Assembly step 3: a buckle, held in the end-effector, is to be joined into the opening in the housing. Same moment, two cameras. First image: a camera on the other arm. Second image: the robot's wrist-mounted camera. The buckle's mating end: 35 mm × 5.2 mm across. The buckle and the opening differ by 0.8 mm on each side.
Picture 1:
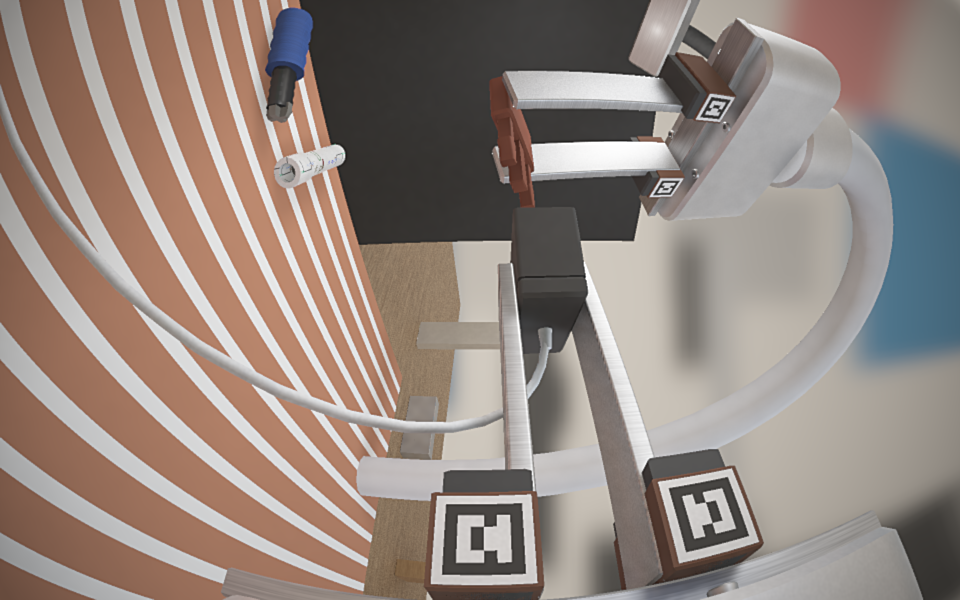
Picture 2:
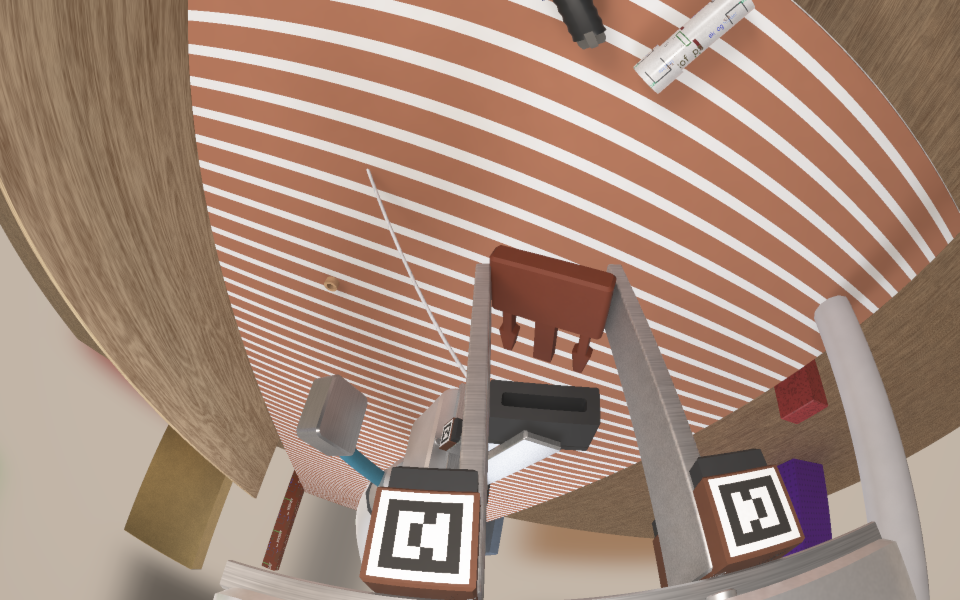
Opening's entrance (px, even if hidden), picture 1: (537, 251)
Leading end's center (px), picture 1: (518, 187)
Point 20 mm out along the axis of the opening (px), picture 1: (533, 205)
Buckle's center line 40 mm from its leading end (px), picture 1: (511, 117)
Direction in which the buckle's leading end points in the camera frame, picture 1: [0.02, 0.92, -0.40]
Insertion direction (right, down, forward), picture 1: [0.01, 0.90, -0.43]
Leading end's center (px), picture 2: (543, 355)
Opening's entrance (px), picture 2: (544, 402)
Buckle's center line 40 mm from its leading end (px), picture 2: (551, 277)
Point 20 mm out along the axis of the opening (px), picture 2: (549, 376)
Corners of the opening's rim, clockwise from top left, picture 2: (502, 391), (586, 398), (586, 412), (500, 405)
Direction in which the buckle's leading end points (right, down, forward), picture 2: [0.06, 0.70, 0.71]
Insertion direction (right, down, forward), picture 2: [0.02, 0.69, 0.72]
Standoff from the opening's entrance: 0.0266 m
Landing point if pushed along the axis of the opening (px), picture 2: (537, 391)
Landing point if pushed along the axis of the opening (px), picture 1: (523, 246)

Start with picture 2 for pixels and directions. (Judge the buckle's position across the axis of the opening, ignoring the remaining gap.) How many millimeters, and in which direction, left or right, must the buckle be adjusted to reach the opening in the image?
3.7 mm, right

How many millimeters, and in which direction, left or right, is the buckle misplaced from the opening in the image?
3.7 mm, left

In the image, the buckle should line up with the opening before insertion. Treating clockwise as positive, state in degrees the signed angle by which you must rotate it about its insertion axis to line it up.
-18°

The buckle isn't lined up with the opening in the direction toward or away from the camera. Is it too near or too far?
Too far

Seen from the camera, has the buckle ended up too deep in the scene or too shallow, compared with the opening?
Too deep

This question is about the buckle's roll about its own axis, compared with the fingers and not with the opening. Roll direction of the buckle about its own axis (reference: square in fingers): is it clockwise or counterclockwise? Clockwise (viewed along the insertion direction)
Clockwise

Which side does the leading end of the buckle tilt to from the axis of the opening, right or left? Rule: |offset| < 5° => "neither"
neither

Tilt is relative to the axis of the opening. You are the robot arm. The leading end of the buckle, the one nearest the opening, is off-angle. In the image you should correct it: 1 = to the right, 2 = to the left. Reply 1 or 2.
2

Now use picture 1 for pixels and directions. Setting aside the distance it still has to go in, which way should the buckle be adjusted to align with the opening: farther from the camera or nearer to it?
Farther
